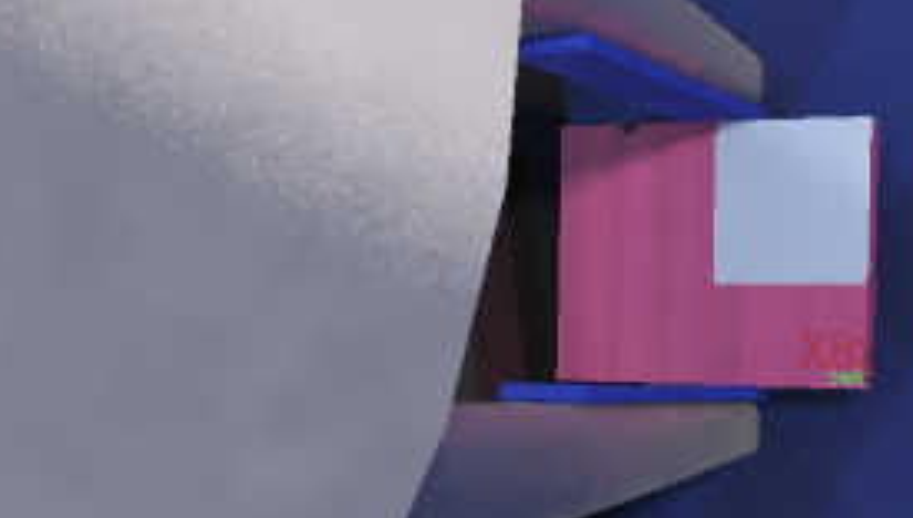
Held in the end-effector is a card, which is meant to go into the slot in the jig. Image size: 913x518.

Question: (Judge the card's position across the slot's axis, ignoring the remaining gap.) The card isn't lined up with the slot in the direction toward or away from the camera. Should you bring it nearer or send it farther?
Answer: Nearer
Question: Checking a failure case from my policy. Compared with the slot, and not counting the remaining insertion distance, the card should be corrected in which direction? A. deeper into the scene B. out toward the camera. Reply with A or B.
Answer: B
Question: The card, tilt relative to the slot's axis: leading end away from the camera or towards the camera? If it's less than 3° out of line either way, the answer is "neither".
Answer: Towards
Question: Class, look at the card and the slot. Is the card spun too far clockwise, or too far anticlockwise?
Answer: anticlockwise
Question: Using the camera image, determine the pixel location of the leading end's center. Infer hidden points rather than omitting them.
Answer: (564, 254)
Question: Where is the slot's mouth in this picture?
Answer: (525, 270)
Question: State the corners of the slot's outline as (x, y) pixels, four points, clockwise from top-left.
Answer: (500, 143), (524, 148), (551, 398), (526, 396)
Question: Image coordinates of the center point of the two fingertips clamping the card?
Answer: (730, 256)
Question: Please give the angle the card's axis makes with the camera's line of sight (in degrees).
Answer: 57.5°
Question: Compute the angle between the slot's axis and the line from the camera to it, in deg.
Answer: 44.3°
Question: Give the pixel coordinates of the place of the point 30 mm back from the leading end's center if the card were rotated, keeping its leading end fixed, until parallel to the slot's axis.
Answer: (797, 162)
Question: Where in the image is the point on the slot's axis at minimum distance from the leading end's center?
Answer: (548, 261)
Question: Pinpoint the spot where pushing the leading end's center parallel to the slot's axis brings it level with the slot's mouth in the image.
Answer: (541, 263)
